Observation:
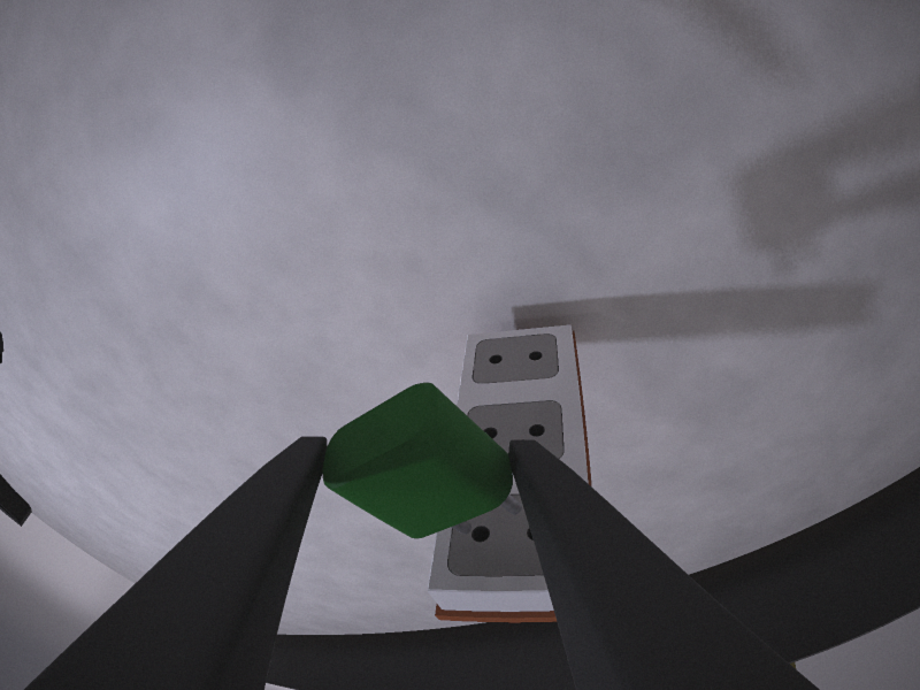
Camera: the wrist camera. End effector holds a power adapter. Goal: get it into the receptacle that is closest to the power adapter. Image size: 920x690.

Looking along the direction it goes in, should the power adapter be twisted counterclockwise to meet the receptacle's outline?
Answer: No.
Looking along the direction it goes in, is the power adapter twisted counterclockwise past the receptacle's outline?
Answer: Yes.
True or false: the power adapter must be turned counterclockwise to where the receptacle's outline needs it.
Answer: False
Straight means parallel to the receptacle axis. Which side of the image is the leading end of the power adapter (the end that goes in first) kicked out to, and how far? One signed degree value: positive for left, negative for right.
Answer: -24°
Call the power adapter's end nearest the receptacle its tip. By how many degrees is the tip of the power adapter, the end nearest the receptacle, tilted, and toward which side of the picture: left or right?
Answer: 24° to the right
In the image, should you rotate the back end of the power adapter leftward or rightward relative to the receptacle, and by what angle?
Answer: Rightward, 24°
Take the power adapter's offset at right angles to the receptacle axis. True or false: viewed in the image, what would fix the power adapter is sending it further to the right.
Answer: True
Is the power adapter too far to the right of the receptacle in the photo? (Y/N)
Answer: N
